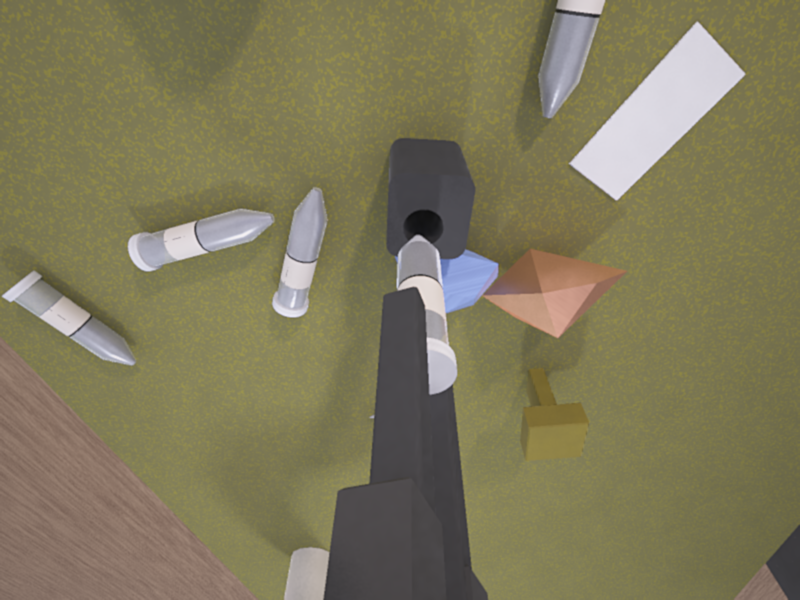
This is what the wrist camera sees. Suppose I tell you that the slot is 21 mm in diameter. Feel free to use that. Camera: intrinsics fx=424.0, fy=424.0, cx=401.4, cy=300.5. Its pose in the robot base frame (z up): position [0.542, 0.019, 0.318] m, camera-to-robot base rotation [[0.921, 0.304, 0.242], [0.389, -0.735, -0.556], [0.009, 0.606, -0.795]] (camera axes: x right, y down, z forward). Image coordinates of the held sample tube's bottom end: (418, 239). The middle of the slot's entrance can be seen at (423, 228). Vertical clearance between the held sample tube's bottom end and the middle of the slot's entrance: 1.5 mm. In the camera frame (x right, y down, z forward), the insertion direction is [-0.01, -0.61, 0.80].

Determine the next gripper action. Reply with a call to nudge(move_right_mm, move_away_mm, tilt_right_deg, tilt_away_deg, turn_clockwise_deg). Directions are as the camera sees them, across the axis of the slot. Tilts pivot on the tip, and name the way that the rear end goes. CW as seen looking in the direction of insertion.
nudge(3.2, -5.5, 1, -2, 0)
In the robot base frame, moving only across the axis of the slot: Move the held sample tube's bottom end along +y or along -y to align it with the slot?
+y
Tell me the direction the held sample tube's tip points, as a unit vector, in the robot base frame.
[0.01, 0.04, -1.00]
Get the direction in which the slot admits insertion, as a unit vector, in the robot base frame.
[0.00, 0.00, -1.00]
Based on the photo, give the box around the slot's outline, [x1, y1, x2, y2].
[402, 209, 443, 245]
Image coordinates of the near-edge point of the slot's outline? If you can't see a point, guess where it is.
(421, 209)
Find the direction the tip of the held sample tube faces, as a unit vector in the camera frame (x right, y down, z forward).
[0.01, -0.63, 0.78]
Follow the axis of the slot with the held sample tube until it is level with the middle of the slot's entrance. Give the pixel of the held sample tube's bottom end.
(417, 238)
